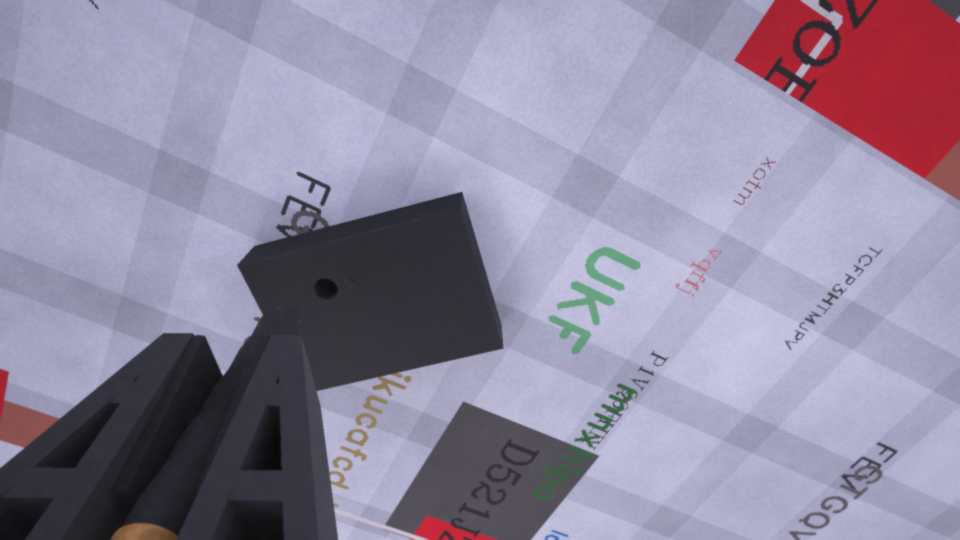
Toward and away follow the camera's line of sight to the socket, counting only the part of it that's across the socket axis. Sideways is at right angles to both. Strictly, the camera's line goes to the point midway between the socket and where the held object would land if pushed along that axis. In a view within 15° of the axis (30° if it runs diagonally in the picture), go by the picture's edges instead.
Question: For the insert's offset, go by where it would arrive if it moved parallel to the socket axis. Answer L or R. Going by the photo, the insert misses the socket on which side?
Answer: L
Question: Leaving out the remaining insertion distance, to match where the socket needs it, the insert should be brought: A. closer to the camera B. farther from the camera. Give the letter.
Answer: B
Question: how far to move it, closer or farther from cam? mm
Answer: farther, 2.0 mm
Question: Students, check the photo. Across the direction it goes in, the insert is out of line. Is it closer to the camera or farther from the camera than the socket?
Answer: Closer
